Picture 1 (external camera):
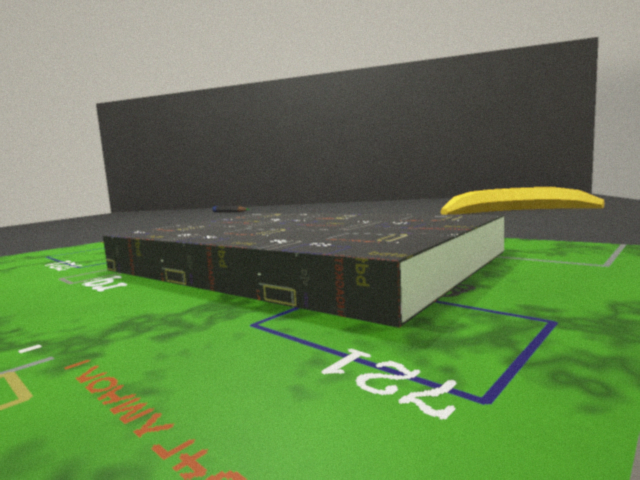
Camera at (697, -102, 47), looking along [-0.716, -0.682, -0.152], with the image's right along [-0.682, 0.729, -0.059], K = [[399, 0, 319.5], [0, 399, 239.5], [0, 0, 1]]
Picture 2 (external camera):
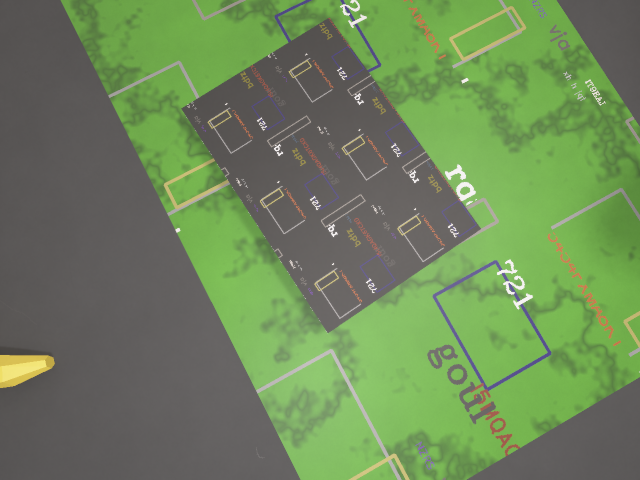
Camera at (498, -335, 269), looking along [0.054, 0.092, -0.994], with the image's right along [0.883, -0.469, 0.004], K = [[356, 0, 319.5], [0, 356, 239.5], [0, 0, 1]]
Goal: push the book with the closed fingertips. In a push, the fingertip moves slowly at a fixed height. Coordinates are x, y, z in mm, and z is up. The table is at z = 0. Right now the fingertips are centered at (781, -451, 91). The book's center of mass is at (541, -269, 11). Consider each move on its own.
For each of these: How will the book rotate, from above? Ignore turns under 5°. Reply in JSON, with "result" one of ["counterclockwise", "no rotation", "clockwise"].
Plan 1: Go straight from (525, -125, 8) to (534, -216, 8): {"result": "no rotation"}
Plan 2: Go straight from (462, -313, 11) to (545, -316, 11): {"result": "counterclockwise"}
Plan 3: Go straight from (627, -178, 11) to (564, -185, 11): {"result": "counterclockwise"}
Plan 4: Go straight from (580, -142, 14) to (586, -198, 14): {"result": "clockwise"}
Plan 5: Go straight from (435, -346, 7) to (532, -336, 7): {"result": "counterclockwise"}
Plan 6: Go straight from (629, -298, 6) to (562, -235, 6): {"result": "counterclockwise"}
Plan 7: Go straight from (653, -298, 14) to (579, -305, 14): {"result": "clockwise"}
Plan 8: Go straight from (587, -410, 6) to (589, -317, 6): {"result": "counterclockwise"}
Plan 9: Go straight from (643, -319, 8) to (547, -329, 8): {"result": "clockwise"}
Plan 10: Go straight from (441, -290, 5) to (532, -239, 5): {"result": "clockwise"}
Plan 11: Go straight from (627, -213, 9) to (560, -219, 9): {"result": "counterclockwise"}
